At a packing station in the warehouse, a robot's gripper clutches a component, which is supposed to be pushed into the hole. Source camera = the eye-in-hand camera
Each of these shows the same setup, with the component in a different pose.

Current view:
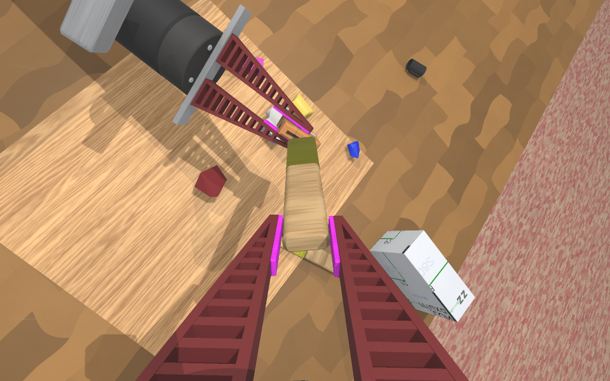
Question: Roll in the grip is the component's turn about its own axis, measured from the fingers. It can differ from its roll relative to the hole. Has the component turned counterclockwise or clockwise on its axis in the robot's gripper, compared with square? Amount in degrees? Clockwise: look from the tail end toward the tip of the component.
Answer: 6.5 degrees counterclockwise
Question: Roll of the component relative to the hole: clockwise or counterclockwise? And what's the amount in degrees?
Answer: 39.4 degrees counterclockwise
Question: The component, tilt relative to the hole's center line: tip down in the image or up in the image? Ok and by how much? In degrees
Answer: 6.9 degrees up
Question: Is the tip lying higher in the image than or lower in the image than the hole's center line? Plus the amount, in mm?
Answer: 1 mm higher
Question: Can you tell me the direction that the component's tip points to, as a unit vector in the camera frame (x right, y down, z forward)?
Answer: [-0.01, -0.47, 0.88]

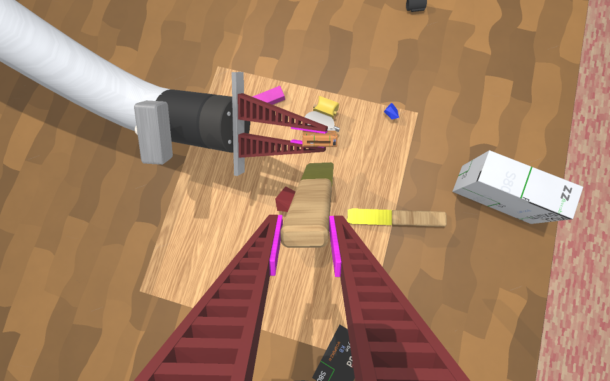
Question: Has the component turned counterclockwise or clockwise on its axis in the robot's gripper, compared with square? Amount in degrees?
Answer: 4.3 degrees counterclockwise
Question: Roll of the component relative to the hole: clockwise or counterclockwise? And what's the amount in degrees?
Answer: 4.5 degrees counterclockwise
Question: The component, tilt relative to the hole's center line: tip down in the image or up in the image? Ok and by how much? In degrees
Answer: 3.1 degrees down
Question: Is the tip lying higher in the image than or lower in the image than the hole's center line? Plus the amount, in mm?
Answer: 5 mm lower
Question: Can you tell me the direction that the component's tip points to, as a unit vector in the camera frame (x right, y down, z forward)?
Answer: [0.11, -0.31, 0.94]

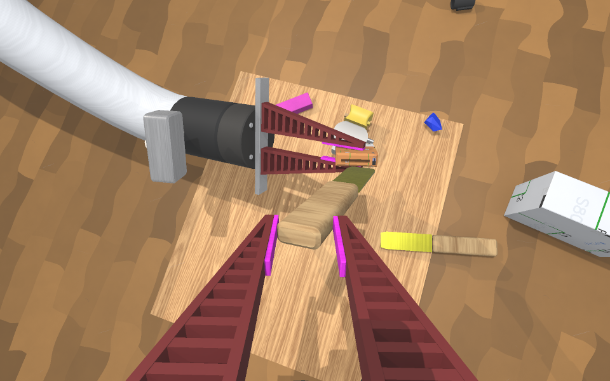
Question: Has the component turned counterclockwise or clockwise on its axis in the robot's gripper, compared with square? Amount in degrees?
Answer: 0.7 degrees clockwise
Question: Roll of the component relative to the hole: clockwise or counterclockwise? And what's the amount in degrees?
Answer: 0.0 degrees
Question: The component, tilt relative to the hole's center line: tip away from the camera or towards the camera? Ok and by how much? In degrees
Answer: 8.7 degrees away
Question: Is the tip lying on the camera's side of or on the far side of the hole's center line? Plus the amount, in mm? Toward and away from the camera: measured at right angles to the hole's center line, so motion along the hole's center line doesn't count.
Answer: 6 mm to the far side
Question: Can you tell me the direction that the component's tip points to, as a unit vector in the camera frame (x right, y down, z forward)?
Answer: [0.38, -0.27, 0.88]

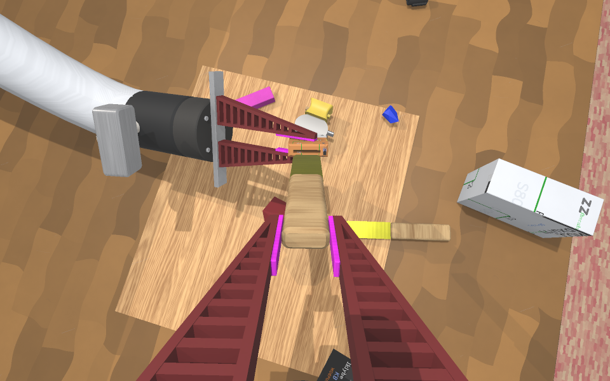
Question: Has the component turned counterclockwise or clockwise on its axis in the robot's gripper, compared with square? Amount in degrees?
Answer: 0.0 degrees
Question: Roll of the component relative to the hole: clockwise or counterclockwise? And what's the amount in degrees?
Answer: 0.0 degrees
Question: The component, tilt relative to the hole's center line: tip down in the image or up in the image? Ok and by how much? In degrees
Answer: 0.0 degrees
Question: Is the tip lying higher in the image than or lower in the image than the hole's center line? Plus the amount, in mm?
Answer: 0 mm
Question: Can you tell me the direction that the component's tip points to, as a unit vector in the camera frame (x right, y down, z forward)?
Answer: [0.02, -0.36, 0.93]
